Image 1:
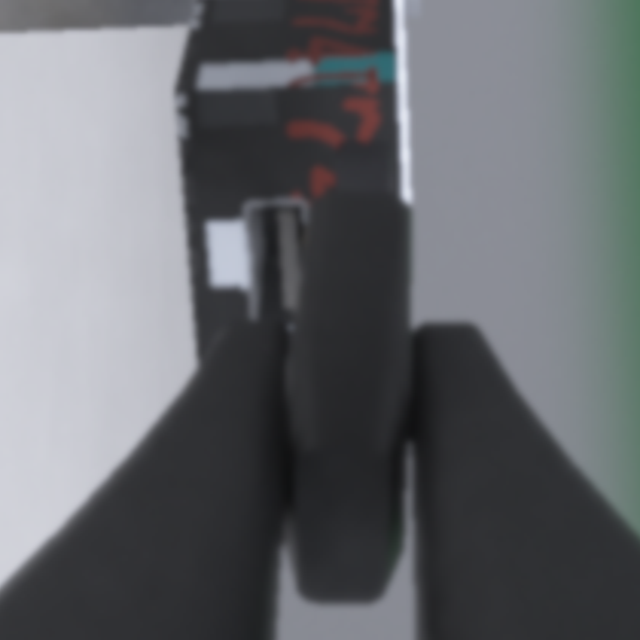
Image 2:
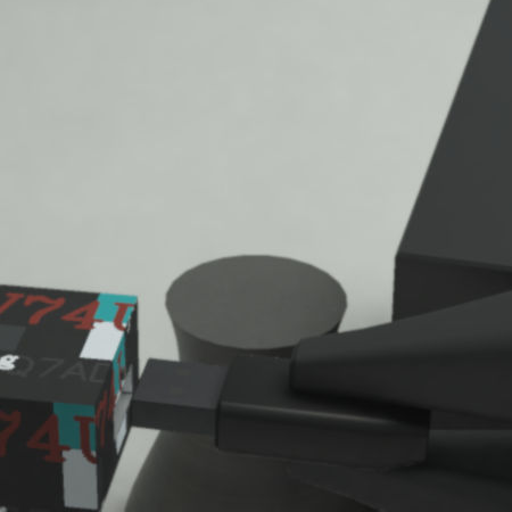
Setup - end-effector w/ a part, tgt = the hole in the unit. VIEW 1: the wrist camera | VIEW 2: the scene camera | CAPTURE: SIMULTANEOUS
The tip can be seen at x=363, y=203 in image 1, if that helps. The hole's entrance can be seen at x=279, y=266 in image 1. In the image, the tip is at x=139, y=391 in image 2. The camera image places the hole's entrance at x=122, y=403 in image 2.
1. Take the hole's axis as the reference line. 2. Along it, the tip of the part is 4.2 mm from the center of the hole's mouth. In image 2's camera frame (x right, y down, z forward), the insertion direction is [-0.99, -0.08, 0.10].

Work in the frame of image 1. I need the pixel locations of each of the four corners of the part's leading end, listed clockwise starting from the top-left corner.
x=338, y=138, x=392, y=140, x=388, y=266, x=335, y=265
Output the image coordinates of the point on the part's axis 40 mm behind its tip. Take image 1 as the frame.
x=342, y=523
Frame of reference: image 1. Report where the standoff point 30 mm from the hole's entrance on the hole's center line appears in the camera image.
x=257, y=491
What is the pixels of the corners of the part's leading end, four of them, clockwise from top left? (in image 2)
x=148, y=356, x=147, y=384, x=129, y=427, x=130, y=399
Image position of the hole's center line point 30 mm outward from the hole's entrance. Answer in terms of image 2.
x=329, y=421
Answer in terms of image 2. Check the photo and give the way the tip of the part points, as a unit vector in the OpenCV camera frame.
[-0.99, -0.10, 0.09]
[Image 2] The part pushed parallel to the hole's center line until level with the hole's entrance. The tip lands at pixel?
x=109, y=388
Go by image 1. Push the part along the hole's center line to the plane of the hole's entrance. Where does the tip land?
x=364, y=179
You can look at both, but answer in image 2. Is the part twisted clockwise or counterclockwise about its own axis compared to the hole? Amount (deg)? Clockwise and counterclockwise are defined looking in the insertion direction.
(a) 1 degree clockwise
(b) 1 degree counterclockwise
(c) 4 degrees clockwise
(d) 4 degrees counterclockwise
c
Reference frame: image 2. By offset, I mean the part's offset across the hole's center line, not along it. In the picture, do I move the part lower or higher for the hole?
Move it lower in the picture.
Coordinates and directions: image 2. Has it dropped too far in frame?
No
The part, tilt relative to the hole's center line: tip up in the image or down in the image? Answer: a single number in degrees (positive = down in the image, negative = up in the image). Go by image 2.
-1
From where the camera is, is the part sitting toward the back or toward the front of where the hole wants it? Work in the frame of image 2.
front
